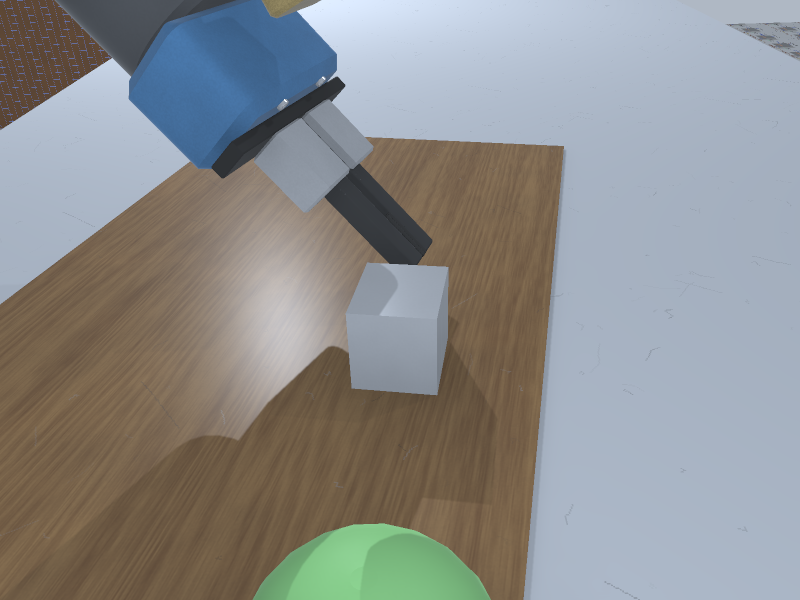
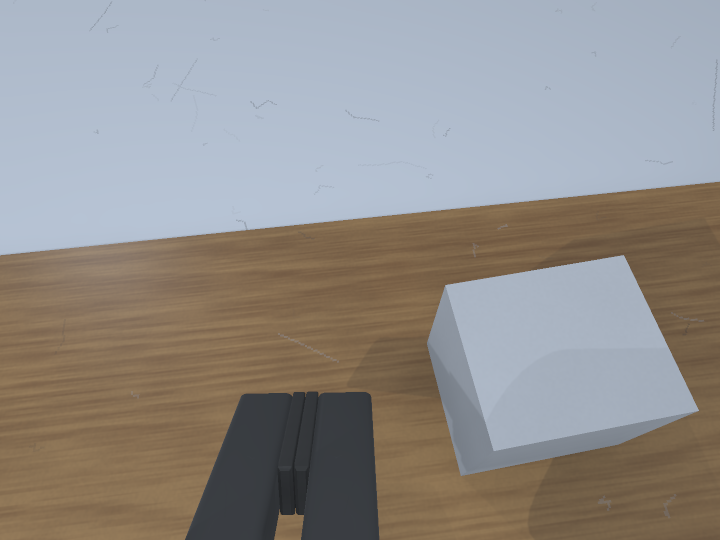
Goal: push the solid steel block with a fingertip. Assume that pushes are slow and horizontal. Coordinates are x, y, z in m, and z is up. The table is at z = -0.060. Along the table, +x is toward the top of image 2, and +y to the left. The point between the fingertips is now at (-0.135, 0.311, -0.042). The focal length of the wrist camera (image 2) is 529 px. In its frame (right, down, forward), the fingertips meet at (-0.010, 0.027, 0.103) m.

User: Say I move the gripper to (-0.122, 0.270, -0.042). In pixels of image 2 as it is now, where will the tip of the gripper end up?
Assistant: (509, 345)

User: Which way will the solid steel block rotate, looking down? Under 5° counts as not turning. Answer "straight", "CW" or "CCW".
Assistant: CW
